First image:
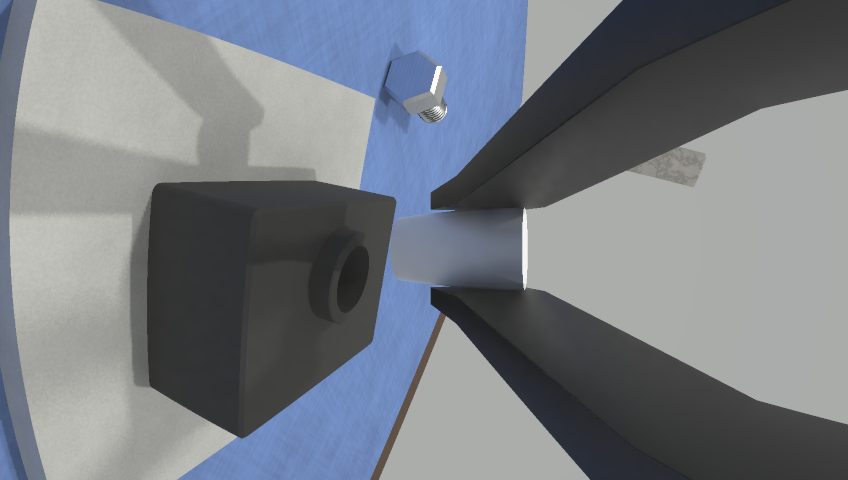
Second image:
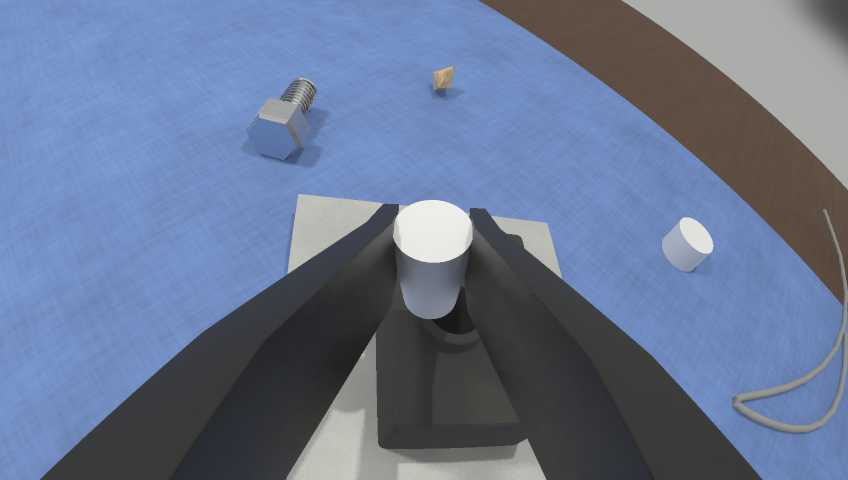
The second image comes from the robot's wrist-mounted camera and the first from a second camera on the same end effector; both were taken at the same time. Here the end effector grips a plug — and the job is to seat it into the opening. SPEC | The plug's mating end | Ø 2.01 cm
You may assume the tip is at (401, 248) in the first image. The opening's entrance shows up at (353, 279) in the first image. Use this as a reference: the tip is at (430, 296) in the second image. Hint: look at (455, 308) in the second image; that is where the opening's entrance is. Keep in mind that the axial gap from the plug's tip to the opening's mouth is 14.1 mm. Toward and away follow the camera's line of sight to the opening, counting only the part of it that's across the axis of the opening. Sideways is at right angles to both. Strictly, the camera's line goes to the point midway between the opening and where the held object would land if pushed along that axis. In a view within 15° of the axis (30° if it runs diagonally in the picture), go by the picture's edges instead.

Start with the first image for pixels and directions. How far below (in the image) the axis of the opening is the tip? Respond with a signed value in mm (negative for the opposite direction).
-11.7
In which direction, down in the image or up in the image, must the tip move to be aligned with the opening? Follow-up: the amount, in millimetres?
down, 11.7 mm
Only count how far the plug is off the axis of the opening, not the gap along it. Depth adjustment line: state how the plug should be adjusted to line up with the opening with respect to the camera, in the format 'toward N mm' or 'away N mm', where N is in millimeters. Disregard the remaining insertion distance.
away 7.3 mm
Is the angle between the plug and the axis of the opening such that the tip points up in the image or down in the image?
down
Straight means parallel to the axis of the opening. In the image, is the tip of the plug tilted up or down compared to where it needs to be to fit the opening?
down
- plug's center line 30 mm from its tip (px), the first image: (513, 248)
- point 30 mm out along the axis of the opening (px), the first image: (451, 306)
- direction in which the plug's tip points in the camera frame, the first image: [-0.96, 0.01, 0.28]
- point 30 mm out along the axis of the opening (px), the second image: (484, 261)
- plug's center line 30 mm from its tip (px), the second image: (432, 236)
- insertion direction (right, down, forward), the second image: [-0.24, 0.59, 0.77]
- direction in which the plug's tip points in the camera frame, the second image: [-0.01, 0.62, 0.78]
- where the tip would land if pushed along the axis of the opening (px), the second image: (419, 316)
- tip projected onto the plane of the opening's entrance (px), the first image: (354, 237)
